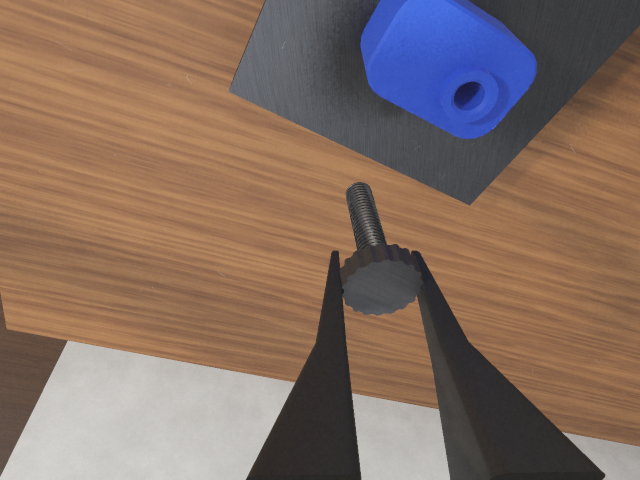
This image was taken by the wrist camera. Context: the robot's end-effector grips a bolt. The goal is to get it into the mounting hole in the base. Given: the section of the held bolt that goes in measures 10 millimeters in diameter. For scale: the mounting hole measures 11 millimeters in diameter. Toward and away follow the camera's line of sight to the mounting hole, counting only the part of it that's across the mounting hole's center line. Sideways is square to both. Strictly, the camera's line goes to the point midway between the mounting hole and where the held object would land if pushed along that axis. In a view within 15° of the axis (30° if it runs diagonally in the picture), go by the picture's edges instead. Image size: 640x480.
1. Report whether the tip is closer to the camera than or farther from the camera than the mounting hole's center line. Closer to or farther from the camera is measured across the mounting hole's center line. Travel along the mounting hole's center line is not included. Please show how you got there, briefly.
Tip at [358, 192], mounting hole at [470, 98]
Gap along the axis ≈ 17.9 mm
Pushed straight in, it lands at [355, 166]
Its miss has a component of 25.5 px farther from the camera
Scale that way ≈ 2.28 px/mm
Offset = 25.5 / 2.28 = 11.2 mm
Final answer: Farther
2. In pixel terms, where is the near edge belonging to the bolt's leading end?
[354, 182]
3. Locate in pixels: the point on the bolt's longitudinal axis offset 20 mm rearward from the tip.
[366, 226]
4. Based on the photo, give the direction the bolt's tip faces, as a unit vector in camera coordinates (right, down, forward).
[-0.08, -0.65, 0.75]
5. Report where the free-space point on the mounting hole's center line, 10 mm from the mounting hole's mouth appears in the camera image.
[477, 110]
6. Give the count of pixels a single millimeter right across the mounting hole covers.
3.0
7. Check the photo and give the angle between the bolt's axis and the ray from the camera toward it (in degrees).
37
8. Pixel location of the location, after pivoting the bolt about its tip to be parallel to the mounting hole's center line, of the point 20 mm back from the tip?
[362, 227]
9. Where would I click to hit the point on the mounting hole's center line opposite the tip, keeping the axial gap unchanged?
[484, 121]
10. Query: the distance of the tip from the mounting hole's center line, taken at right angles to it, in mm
49.1
